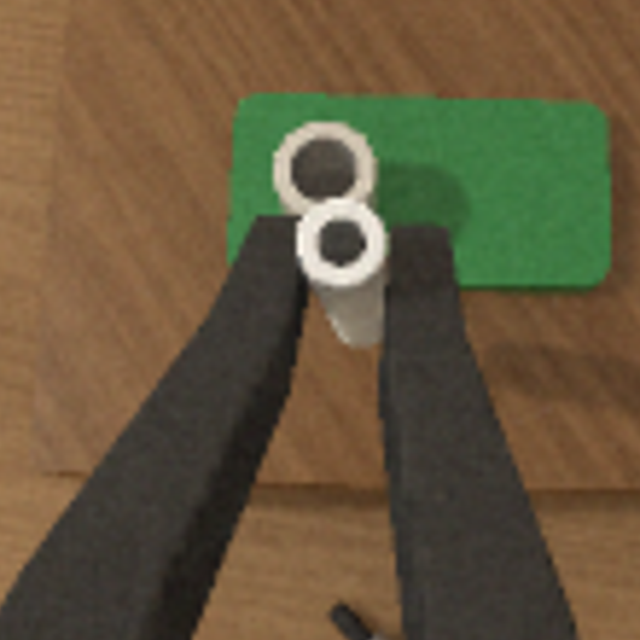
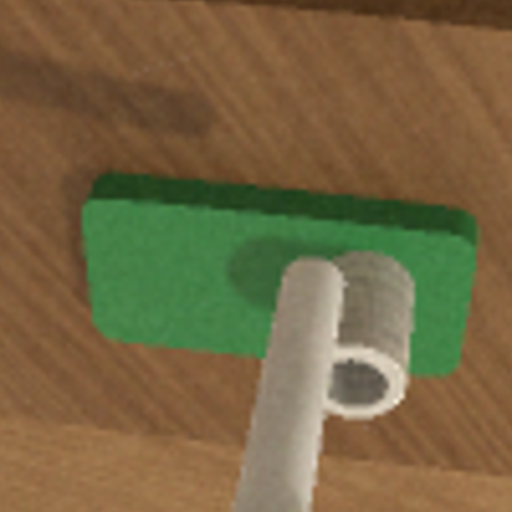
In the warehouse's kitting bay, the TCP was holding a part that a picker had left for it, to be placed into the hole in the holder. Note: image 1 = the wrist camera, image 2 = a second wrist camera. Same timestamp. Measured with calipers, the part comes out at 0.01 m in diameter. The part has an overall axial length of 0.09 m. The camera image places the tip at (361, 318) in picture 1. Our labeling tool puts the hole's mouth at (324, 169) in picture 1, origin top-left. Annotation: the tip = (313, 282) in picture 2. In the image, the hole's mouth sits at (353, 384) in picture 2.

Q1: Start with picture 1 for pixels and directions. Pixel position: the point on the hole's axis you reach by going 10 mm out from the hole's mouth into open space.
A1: (321, 154)
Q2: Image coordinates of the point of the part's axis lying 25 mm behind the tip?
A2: (357, 303)
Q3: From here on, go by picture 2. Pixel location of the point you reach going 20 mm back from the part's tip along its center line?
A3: (298, 365)
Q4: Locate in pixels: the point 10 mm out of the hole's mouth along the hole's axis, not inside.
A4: (348, 425)
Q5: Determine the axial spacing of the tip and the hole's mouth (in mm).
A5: 5 mm
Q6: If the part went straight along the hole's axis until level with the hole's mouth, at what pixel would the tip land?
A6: (317, 261)
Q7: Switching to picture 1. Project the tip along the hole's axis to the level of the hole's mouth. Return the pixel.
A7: (362, 323)
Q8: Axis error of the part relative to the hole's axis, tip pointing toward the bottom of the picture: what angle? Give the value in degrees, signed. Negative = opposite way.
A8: -4
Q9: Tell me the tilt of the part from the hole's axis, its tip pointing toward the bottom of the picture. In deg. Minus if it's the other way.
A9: -4
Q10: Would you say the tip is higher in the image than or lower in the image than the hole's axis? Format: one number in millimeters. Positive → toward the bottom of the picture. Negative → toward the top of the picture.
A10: +28
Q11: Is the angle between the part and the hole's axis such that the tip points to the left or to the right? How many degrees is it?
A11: 0 deg
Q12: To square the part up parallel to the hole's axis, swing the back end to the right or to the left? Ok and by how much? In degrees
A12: 0 deg
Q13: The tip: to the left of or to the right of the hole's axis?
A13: Right
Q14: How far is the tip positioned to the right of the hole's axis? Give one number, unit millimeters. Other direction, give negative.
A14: +7
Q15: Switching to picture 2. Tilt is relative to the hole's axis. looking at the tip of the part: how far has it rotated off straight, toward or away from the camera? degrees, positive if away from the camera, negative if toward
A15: +4°
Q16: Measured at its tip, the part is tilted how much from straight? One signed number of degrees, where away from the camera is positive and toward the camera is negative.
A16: +4°
